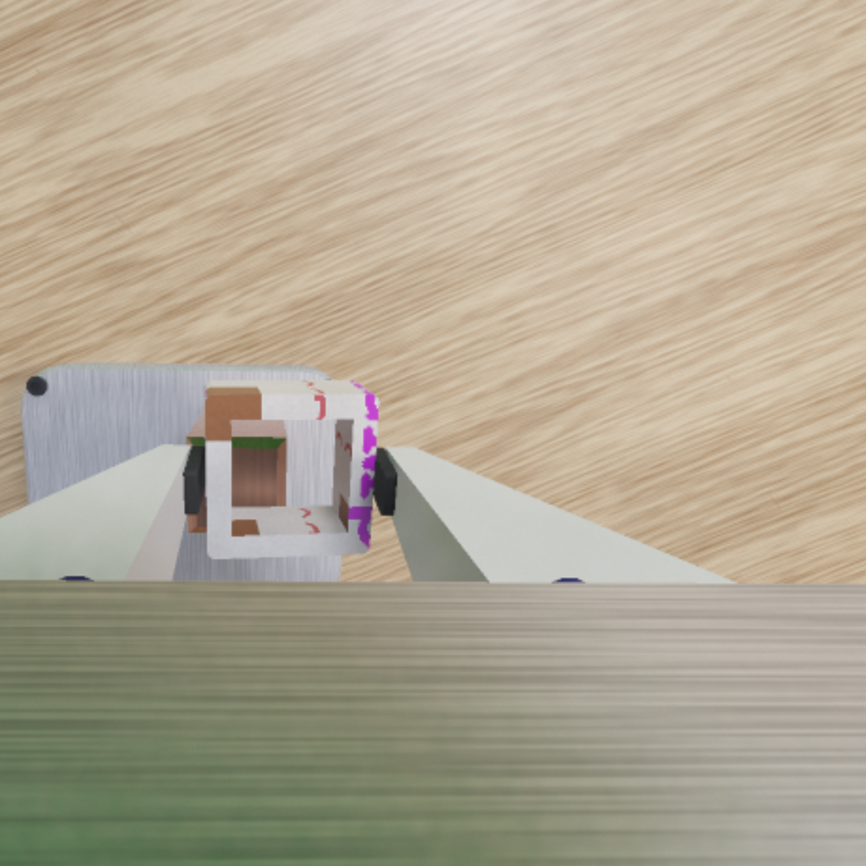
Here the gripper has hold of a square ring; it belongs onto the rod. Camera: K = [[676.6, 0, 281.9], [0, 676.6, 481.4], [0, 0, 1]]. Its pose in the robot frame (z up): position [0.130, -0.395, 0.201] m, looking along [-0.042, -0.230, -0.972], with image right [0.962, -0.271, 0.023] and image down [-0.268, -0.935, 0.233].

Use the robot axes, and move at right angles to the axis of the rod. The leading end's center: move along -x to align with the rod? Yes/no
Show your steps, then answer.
Move right ≈ -9.0 mm, along [0.96, -0.27, 0.00]
Move toward the bottom of the picture ≈ 7.6 mm, along [-0.27, -0.96, 0.00]
x: -9.0 × 0.96 + 7.6 × -0.27 = -10.7 mm
Final answer: yes

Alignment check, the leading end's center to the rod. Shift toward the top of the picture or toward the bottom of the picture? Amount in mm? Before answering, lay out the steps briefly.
Leading end at (281, 455), rod at (236, 488)
Gap along the axis ≈ 4.8 mm
Pushed straight on, it lands at (280, 451)
Its miss has a component of 36.7 px toward the top of the picture
Scale that way ≈ 4.84 px/mm
Offset = 36.7 / 4.84 = 7.6 mm
Final answer: down, 7.6 mm

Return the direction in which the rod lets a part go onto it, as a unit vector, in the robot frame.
[0.00, 0.00, -1.00]

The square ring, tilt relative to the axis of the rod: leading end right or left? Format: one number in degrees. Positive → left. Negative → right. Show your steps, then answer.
Leading end at (281, 455)
10 mm back along its center line: (288, 470)
If it were straight, that would be at (282, 466)
The difference has a component of 5.6 px right
At about 5.56 px/mm, that's 5.6 / 5.56 = 1.0 mm
Its tail end leans asin(1.0 / 10) = 6° that way, so its leading end points left
Final answer: 6

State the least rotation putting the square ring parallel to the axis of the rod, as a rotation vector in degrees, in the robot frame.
[-6, -4, 0]

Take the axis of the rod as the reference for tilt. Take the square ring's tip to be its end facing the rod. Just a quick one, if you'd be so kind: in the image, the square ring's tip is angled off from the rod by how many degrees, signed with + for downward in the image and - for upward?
-4°

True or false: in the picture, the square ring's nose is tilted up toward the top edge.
True

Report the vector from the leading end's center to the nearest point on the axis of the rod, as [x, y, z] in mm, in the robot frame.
[-10.7, -4.9, 0.0]

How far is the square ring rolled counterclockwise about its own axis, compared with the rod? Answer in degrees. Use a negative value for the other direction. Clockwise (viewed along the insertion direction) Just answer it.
0

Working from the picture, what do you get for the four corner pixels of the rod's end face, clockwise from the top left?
(195, 448), (277, 448), (276, 527), (196, 526)

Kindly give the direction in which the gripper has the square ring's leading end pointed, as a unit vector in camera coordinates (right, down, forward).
[-0.12, -0.30, 0.94]
